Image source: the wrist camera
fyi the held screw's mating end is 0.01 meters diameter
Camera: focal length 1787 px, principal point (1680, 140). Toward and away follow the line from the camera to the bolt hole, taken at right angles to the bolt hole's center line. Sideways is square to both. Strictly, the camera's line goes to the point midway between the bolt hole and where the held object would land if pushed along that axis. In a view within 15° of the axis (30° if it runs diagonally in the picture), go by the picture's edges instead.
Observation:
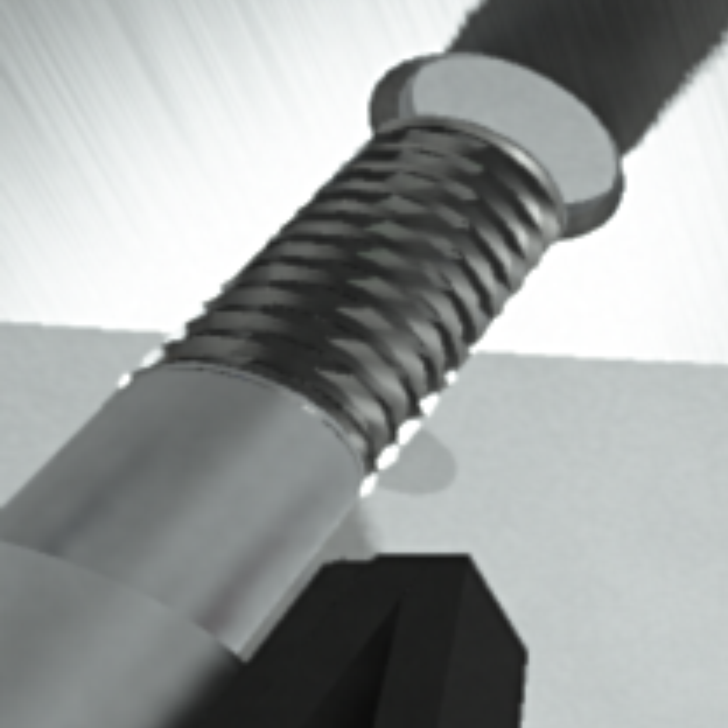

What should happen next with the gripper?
It's lined up and straight, so slide it straight in.

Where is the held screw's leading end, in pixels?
(469, 187)

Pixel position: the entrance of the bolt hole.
(498, 151)

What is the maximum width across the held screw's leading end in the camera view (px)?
215 px

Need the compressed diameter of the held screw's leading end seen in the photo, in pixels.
129 px

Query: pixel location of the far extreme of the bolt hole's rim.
(451, 205)

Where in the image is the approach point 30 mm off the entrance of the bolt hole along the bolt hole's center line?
(87, 620)

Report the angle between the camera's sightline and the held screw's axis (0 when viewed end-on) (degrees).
49 deg

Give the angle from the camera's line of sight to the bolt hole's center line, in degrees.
48 deg

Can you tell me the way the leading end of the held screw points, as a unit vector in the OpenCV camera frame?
[0.00, -0.60, 0.80]

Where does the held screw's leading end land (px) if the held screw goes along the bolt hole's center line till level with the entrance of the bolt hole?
(498, 153)

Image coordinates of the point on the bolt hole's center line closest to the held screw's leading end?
(468, 186)

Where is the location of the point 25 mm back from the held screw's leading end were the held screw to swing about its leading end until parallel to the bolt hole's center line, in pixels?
(126, 578)
